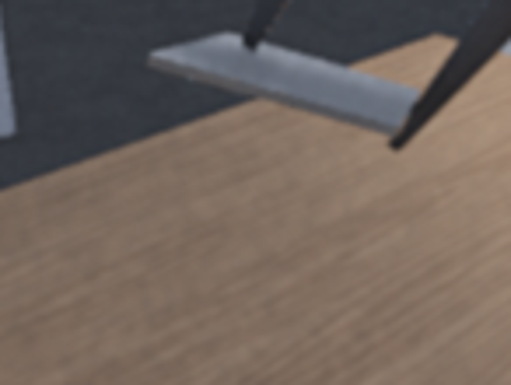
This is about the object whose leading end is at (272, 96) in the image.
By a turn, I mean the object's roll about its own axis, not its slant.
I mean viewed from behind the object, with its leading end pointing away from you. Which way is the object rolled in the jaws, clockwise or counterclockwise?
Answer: clockwise
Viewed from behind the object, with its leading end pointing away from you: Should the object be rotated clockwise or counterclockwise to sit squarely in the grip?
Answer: counterclockwise
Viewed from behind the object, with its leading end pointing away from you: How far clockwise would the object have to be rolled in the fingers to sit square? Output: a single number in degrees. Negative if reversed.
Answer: -19
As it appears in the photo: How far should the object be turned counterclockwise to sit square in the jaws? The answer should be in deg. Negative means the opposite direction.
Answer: -19
